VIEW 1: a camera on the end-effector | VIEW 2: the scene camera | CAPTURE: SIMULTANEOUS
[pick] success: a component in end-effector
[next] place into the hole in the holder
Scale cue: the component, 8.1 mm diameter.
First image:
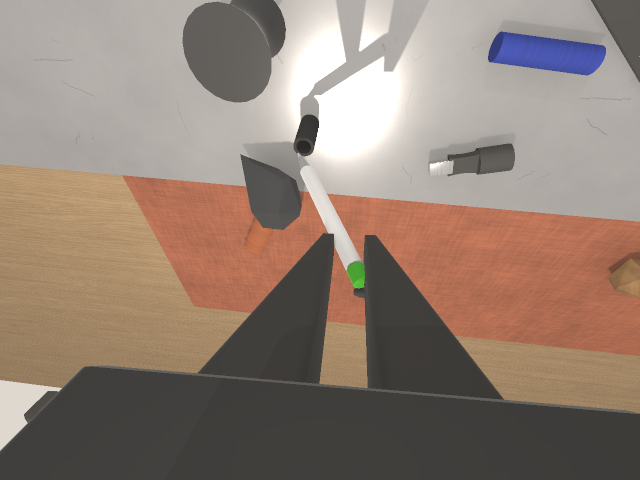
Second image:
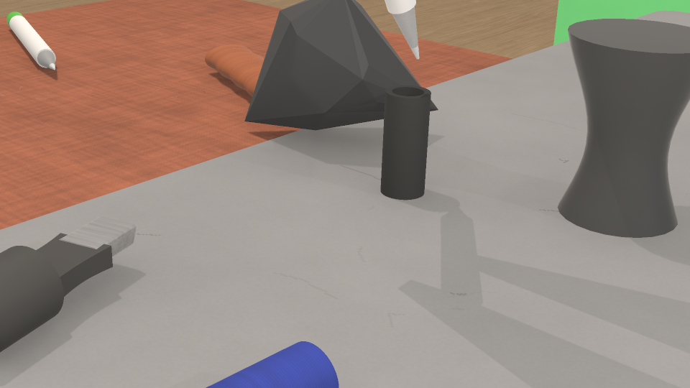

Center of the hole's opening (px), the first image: [303, 147]
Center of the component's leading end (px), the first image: [298, 153]
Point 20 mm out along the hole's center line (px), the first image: [298, 165]
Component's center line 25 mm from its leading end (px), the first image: [310, 179]
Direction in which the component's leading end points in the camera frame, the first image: [-0.33, -0.74, 0.58]
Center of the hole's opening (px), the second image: [408, 91]
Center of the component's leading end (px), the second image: [417, 58]
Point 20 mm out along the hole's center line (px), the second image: [412, 23]
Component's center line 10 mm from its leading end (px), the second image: [409, 29]
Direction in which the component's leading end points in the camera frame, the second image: [0.30, 0.73, 0.61]
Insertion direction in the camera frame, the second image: [-0.03, 0.92, 0.38]
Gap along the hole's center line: 9.7 mm
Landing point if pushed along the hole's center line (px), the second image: [415, 91]
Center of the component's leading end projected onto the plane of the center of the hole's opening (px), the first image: [300, 144]
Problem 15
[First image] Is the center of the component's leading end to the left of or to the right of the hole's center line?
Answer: Left
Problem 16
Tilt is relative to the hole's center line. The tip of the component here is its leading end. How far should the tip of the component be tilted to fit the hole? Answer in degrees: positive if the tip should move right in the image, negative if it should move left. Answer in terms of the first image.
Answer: +25°
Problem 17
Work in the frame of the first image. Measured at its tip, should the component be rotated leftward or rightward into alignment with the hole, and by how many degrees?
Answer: Rightward, 25°
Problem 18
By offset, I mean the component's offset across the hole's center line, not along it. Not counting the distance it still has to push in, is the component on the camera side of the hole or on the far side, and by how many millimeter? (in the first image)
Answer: On the camera side, 0.8 mm.
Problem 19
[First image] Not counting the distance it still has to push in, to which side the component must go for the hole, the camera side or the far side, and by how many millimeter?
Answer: To the far side, 0.8 mm.
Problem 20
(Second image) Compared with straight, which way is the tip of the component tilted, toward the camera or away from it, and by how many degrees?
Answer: Away from the camera, 19°
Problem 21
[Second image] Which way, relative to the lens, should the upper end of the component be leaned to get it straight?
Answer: Away from the lens
